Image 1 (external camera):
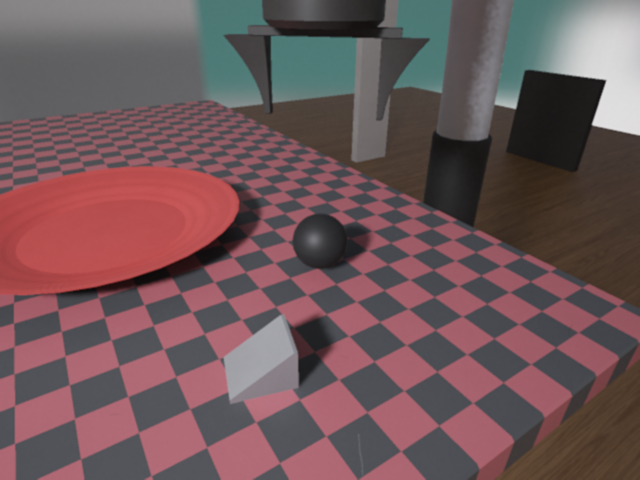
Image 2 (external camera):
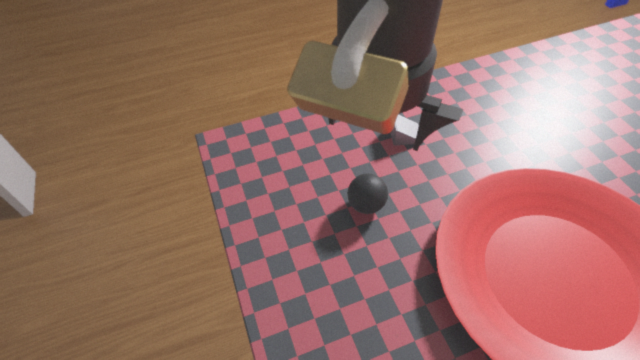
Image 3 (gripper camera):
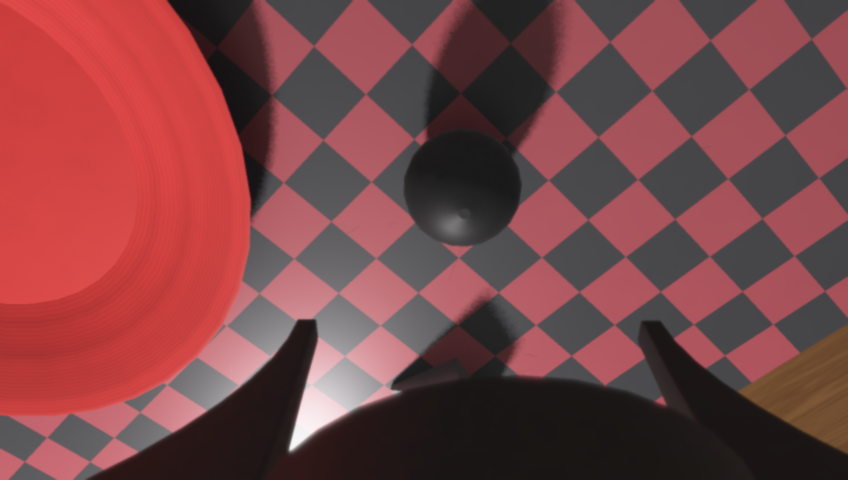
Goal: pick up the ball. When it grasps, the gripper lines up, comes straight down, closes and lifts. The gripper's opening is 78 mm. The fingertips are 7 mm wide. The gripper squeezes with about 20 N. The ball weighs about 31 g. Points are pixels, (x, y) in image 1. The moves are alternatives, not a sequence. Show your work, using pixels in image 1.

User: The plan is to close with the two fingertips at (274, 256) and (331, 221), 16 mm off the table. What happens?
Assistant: Way in: clear.
The fingers overlap it by 21 mm from their tips.
They only catch its edge, so the first finger pushes it aside.
Answer: A finger catches its edge, and pushes it aside.

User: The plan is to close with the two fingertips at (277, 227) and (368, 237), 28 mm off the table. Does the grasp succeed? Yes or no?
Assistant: Way in: clear.
The fingers overlap it by 18 mm from their tips.
Width at the pads: 43 mm
Once gripped, the pads press on it about 15° from head-on.
Weight: about 31 g
Center of mass: (320, 241), 6 mm horizontally from the middle of where it's gripped
The pads can hold that.
Answer: Yes

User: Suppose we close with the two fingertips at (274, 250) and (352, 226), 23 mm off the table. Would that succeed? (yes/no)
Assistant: Way in: clear.
The fingers overlap it by 23 mm from their tips.
Width at the pads: 44 mm
Once gripped, the pads press on it about 10° from head-on.
Weight: about 31 g
Center of mass: (320, 241), 7 mm horizontally from the middle of where it's gripped
The pads can hold that.
Answer: yes

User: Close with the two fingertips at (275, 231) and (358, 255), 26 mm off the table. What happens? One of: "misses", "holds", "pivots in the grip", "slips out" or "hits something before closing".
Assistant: Way in: clear.
The fingers overlap it by 19 mm from their tips.
Width at the pads: 43 mm
Once gripped, the pads press on it about 20° from head-on.
Weight: about 31 g
Center of mass: (320, 241), 9 mm horizontally from the middle of where it's gripped
The pads can hold that.
Answer: holds

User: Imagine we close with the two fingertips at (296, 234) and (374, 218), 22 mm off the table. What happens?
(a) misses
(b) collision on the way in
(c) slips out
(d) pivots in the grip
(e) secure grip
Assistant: Way in: a finger hits the ball at (297, 227).
Answer: b
